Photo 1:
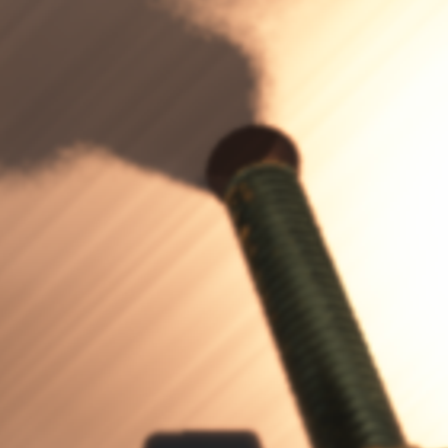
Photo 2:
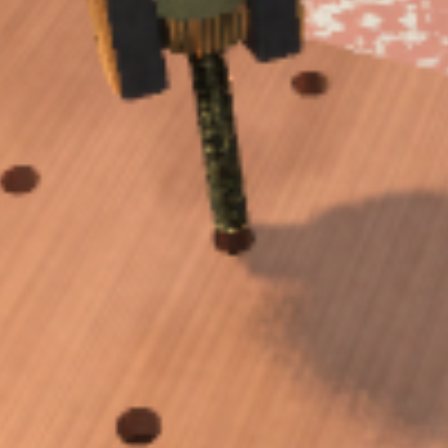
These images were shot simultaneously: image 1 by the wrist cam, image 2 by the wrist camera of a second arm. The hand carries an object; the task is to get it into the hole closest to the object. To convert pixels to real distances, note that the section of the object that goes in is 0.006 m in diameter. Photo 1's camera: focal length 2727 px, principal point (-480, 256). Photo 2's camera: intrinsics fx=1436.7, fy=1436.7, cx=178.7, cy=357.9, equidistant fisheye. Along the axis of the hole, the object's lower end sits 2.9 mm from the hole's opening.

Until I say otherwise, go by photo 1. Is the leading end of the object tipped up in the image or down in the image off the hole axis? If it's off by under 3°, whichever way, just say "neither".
up

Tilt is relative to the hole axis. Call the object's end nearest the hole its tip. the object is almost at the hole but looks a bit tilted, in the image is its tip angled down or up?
its tip is angled up.

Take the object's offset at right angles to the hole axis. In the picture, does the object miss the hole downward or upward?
It misses downward in the picture.

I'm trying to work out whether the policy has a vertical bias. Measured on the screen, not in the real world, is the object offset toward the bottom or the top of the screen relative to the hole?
Bottom
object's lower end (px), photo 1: (263, 192)
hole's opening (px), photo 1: (254, 169)
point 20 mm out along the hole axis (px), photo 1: (325, 278)
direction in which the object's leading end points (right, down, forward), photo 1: [0.00, -0.60, 0.80]
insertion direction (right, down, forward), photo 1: [0.01, -0.39, 0.92]
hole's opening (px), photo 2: (233, 238)
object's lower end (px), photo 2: (231, 223)
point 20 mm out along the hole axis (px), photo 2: (230, 154)
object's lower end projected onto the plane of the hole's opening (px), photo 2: (231, 235)
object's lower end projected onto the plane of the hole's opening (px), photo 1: (253, 178)
